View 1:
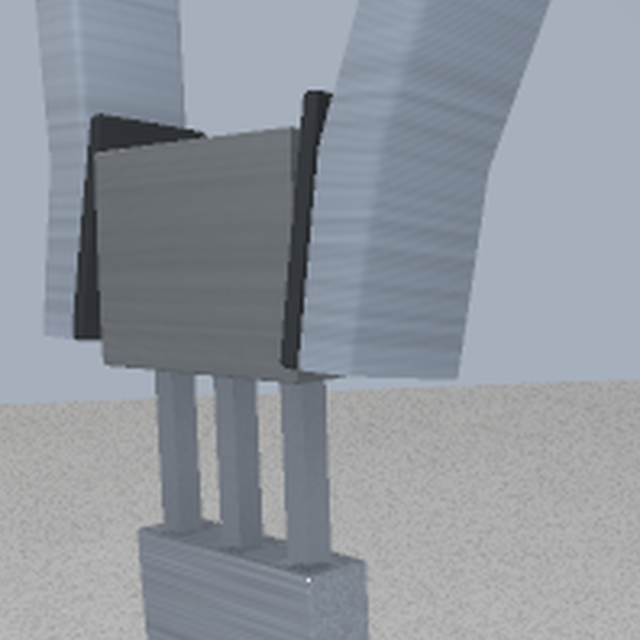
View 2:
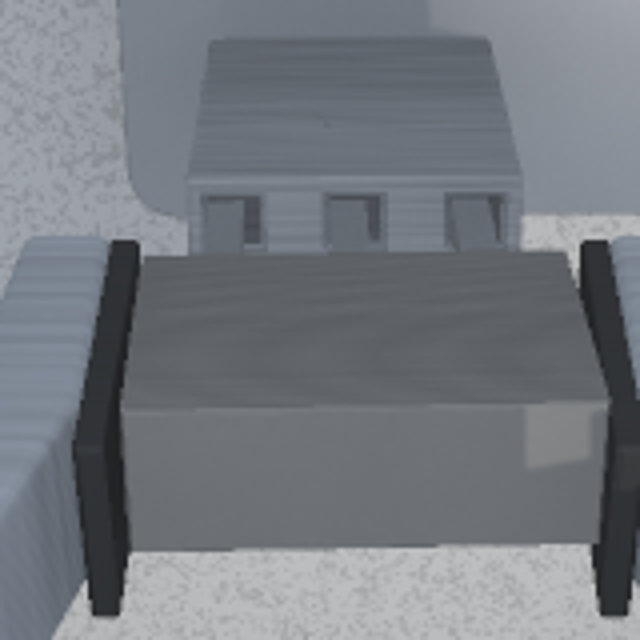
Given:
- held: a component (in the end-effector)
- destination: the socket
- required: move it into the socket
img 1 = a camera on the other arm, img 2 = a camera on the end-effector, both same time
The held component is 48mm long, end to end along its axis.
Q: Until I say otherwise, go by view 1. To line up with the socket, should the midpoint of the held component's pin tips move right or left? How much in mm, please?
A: 0 mm
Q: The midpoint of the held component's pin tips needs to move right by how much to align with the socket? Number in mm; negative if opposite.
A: 0
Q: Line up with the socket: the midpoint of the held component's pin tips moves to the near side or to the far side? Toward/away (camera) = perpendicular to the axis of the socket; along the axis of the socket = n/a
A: Far side
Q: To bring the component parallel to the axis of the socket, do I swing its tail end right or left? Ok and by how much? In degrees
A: Left, 1°
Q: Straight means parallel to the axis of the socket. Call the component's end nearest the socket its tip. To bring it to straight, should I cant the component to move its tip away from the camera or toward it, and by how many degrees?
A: Tip away from the camera, 2°
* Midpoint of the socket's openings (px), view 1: (244, 543)
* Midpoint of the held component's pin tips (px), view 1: (242, 542)
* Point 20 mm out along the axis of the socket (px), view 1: (234, 382)
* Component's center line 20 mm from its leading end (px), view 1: (234, 379)
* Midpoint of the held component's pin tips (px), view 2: (347, 216)
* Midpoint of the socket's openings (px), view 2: (355, 222)
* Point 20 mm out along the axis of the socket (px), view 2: (358, 310)
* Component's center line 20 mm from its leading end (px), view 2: (354, 310)
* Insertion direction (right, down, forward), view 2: [-0.02, -0.46, 0.89]
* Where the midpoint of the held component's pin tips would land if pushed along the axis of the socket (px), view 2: (347, 214)
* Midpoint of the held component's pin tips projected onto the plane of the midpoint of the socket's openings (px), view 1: (242, 546)
